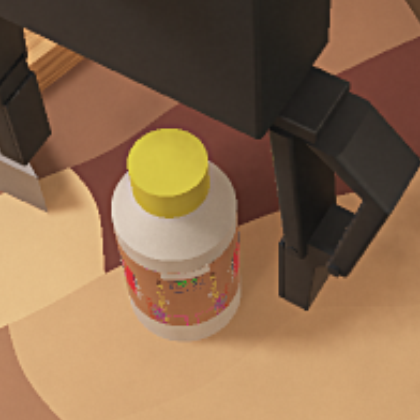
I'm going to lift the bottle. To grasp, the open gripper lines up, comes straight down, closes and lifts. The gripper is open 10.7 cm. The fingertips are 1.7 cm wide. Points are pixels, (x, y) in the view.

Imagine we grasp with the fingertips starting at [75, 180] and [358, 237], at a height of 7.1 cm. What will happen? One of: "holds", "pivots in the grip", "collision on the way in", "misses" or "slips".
holds
